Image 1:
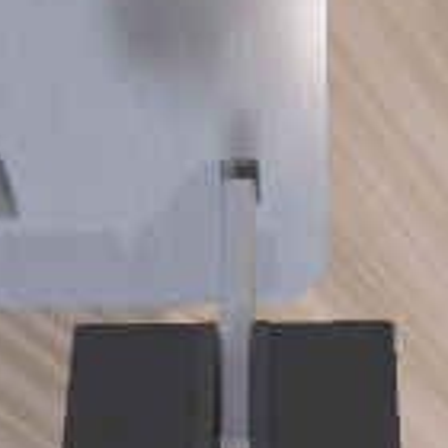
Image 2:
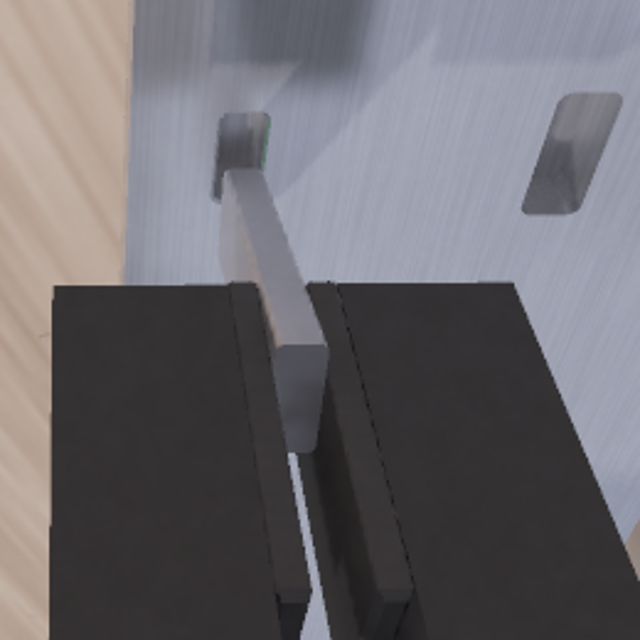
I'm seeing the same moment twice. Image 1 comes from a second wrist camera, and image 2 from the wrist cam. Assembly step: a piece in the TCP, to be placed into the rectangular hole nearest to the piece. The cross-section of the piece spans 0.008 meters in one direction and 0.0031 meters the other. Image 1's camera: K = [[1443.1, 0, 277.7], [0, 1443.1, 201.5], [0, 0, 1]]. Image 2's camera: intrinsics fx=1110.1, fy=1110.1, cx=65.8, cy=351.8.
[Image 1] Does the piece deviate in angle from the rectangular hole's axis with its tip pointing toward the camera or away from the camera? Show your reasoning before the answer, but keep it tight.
Tip at (239, 194)
20 mm back along its center line: (237, 386)
If it were straight, that would be at (235, 369)
The difference has a component of 22.2 px away from the camera
At about 5.04 px/mm, that's 22.2 / 5.04 = 4.4 mm
Its back end leans asin(4.4 / 20) = 13° that way, so its tip points toward the camera
So: toward
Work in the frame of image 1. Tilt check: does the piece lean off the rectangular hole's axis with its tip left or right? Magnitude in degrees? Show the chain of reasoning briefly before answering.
Tip at (239, 194)
20 mm back along its center line: (237, 386)
If it were straight, that would be at (235, 369)
The difference has a component of 2.8 px right
At about 10.6 px/mm, that's 2.8 / 10.6 = 0.3 mm
Its back end leans asin(0.3 / 20) = 1° that way, so its tip points left
So: left, 1°
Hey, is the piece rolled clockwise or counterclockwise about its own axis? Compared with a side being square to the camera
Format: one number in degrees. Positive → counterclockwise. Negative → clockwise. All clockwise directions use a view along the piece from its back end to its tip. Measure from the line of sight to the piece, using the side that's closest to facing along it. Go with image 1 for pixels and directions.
3
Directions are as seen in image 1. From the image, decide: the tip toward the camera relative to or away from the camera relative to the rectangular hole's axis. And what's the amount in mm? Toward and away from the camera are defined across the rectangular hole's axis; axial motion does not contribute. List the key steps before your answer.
Image 1: tip at (239, 194), rectangular hole at (240, 184)
Image 2: tip at (240, 215), rectangular hole at (240, 159)
Let g be the gap along the axis, d the offset away from image 1's camera, and s the offset to the right in image 1
s ≈ -0.1 mm
In image 1 it looks 1.0 mm out along the axis: 0.81 g + 0.59 d = 1.0
In image 2 it looks 4.4 mm out along the axis: 0.59 g - 0.77 d - 0.25 s = 4.4
Solving: g = 3.4 mm, d = -3.0 mm
So: toward, 3.0 mm
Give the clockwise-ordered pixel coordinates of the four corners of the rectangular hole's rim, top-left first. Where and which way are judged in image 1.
(221, 159), (256, 159), (259, 207), (226, 207)
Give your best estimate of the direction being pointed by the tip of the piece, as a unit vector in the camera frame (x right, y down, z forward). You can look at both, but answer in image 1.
[0.00, -0.92, 0.38]
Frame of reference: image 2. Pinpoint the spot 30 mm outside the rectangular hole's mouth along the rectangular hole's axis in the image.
(294, 445)
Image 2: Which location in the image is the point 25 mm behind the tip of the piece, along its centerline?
(294, 391)
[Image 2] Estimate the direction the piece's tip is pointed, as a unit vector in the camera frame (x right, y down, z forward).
[0.00, -0.54, 0.84]
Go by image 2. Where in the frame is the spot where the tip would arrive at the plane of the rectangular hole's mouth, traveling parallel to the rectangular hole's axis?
(235, 189)
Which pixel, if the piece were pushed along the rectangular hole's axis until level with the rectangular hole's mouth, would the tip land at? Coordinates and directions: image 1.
(240, 166)
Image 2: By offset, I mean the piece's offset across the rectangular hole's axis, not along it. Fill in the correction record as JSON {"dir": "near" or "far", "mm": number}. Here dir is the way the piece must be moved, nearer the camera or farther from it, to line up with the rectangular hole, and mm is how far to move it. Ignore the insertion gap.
{"dir": "near", "mm": 2.9}
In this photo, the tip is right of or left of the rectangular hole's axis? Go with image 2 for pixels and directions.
left
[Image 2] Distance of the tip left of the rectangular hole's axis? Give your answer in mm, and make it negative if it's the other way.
0.8
